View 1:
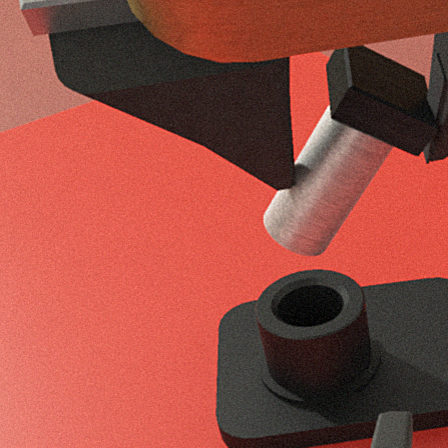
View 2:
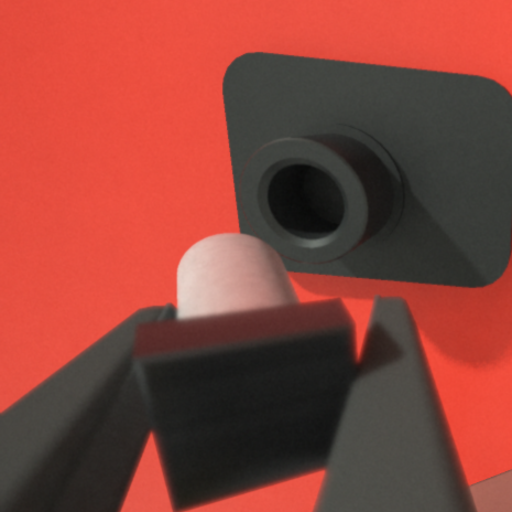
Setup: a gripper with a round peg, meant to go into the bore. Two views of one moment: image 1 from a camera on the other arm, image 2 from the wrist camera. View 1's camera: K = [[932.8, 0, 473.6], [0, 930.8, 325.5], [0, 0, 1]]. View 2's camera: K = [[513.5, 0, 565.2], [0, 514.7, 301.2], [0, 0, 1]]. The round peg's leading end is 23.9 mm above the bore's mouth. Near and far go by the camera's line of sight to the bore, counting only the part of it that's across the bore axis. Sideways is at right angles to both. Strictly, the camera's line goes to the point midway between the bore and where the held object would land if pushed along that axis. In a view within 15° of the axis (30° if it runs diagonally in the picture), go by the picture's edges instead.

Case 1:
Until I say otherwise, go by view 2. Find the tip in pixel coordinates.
(234, 276)
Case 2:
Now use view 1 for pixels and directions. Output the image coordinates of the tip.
(295, 231)
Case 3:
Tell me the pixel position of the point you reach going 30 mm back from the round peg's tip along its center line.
(368, 114)
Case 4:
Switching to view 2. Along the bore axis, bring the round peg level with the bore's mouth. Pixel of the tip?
(306, 239)
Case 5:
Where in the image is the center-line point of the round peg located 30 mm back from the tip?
(257, 377)
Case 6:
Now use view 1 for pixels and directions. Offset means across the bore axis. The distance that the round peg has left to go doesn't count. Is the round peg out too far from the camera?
No
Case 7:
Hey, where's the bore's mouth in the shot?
(309, 301)
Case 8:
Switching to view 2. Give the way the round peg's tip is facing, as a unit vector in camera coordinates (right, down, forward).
[-0.56, -0.40, 0.73]
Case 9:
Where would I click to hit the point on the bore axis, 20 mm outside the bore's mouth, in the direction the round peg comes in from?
(242, 226)
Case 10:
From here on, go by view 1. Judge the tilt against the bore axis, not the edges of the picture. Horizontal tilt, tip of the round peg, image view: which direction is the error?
Left
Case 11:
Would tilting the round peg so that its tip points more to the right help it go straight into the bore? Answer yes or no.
yes
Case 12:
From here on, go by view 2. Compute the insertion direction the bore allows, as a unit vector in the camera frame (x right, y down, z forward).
[-0.01, -0.35, 0.94]
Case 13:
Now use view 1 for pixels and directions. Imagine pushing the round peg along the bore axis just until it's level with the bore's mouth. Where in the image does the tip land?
(312, 321)
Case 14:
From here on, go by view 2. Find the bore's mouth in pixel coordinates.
(303, 203)
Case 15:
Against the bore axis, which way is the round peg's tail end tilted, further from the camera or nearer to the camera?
nearer
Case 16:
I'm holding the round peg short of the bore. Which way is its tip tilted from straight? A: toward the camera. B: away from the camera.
B
